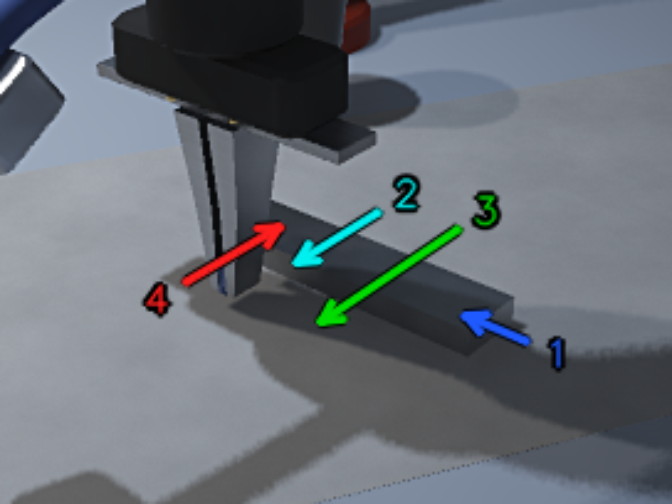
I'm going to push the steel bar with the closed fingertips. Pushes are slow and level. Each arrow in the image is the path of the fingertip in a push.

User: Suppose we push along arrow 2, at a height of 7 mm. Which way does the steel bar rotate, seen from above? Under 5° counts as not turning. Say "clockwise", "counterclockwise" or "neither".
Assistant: counterclockwise
